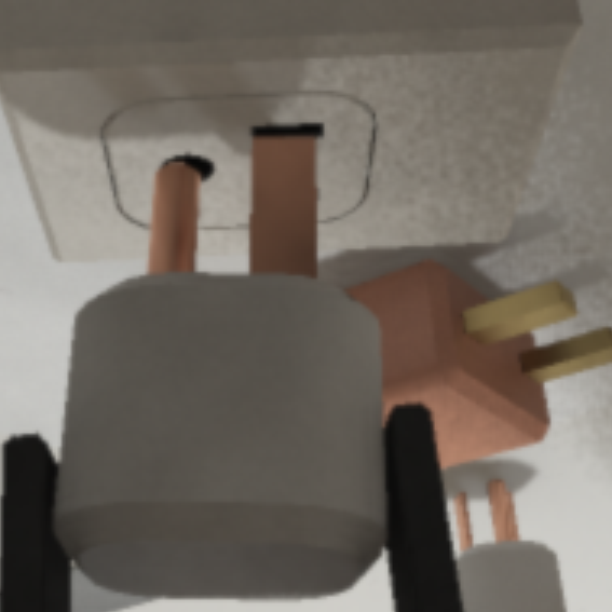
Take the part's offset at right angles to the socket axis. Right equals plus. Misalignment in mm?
-0.7 mm

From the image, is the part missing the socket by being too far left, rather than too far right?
Yes

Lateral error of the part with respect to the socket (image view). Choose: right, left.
Left

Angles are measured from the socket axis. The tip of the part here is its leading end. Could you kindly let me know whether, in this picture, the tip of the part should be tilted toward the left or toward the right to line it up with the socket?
The tip should be tilted toward the left.

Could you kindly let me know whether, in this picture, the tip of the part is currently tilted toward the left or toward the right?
The tip is tilted toward the right.

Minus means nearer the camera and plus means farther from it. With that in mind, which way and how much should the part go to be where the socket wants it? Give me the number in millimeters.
+6.4 mm

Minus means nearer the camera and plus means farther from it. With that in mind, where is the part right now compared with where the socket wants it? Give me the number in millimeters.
-6.4 mm
